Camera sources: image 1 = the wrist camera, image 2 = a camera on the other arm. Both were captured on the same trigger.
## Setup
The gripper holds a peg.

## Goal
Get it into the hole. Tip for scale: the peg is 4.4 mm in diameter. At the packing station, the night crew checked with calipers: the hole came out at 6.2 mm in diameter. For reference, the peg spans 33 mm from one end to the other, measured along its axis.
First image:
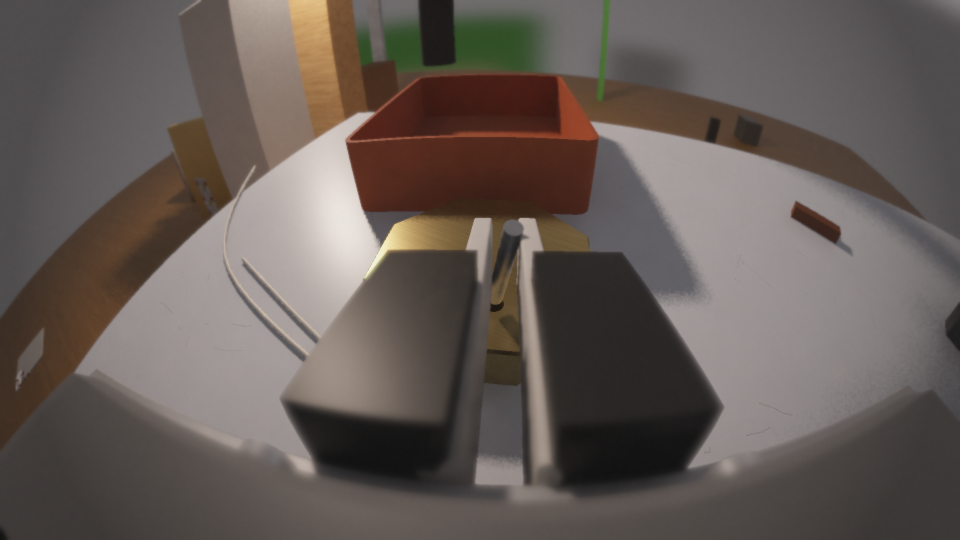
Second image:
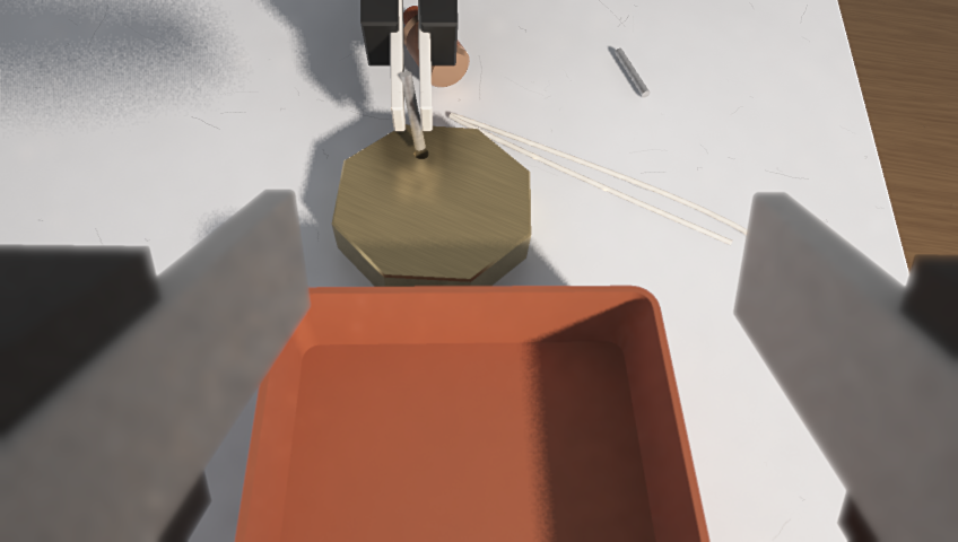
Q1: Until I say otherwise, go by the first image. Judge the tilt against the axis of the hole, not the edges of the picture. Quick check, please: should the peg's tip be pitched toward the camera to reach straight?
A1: Yes

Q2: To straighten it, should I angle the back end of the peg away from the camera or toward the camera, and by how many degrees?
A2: Away from the camera, 16 degrees

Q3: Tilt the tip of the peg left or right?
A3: Right
